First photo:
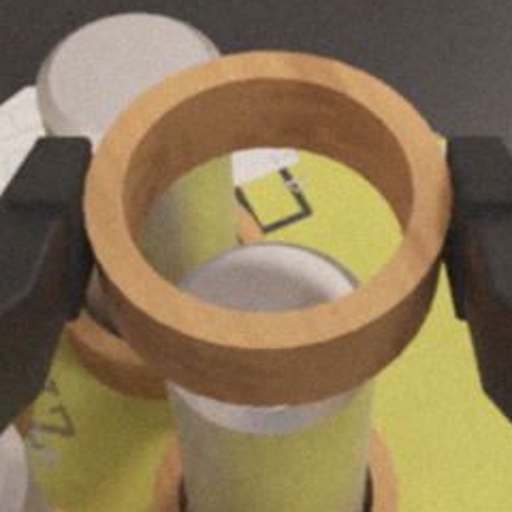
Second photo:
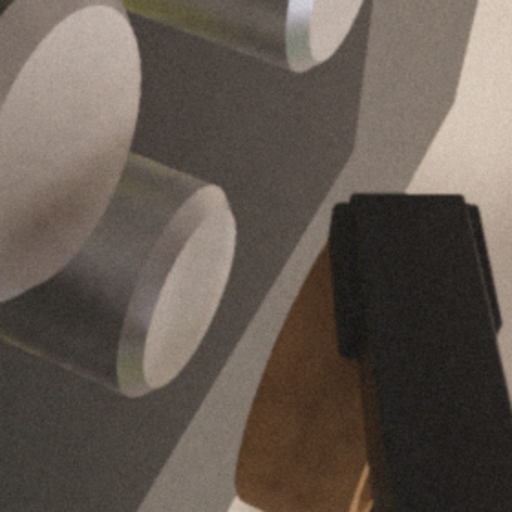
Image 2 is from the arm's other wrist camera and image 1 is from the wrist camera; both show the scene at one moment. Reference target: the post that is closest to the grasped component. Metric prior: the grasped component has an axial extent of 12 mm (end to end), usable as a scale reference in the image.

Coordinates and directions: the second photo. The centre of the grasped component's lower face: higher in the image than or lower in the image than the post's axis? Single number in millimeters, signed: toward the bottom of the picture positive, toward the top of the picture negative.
0.1
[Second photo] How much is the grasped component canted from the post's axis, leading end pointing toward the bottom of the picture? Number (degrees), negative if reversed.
0.0
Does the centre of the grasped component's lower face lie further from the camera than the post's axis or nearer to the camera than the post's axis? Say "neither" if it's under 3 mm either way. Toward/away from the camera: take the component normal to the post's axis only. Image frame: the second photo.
neither
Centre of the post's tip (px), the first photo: (269, 323)
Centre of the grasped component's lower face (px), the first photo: (270, 254)
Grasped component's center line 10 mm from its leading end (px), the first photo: (268, 199)
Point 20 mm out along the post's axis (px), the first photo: (265, 224)
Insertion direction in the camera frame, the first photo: [0.00, 0.60, 0.80]
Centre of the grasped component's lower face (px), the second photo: (308, 351)
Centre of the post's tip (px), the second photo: (191, 299)
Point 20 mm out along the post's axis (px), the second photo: (357, 370)
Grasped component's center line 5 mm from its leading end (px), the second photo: (350, 369)
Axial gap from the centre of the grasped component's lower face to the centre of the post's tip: 14.2 mm
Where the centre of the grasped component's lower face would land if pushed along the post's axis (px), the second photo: (192, 301)
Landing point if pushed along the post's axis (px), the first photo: (272, 322)
